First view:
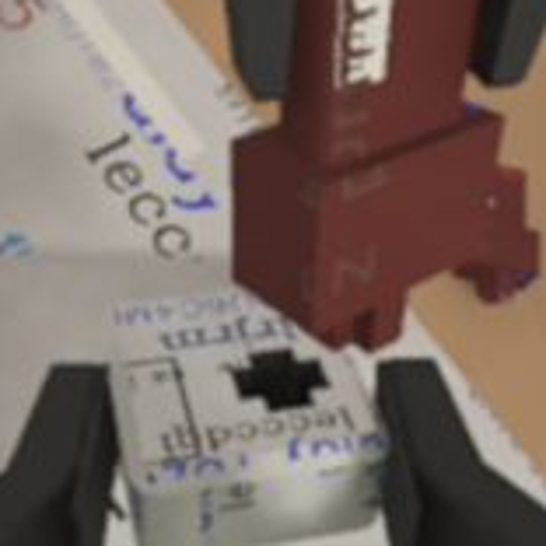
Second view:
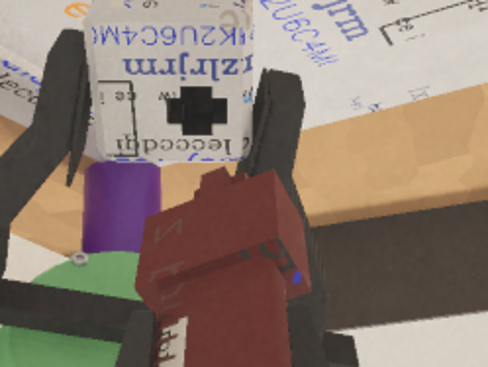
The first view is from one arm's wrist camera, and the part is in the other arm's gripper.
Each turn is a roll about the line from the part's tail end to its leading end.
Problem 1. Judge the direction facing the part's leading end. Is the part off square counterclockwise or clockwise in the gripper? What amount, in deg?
Clockwise, 25°
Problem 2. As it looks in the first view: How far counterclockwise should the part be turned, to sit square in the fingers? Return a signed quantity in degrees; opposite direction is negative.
-25
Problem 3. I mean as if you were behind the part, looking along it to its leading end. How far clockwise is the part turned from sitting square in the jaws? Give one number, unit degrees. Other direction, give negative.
-25
